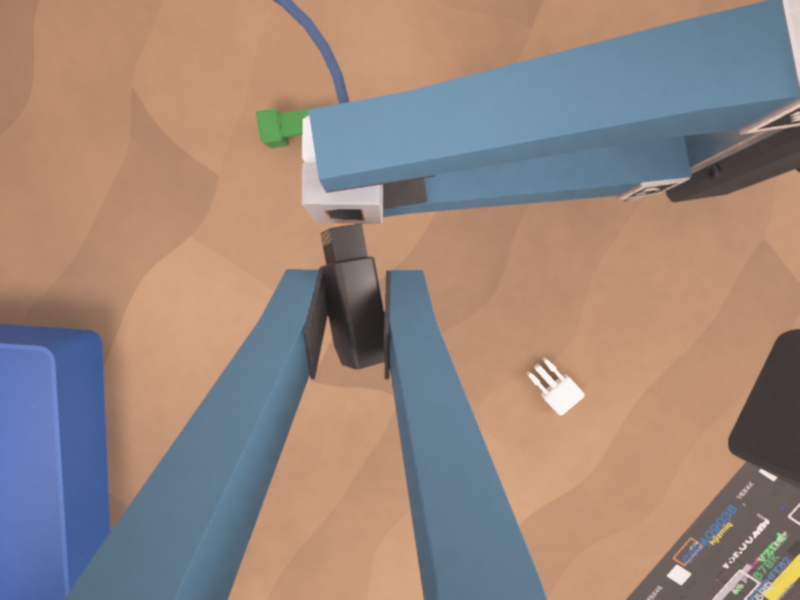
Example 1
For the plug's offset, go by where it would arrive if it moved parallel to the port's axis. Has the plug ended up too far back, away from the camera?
Yes
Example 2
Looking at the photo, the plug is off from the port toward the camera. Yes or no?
No
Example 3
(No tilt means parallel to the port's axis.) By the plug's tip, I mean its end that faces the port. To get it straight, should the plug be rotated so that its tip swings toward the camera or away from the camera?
Away from the camera
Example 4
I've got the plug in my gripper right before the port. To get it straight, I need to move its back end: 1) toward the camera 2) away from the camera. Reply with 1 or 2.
1
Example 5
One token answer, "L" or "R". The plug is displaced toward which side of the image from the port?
L
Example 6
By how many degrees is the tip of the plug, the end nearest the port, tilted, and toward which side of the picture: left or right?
11° to the left
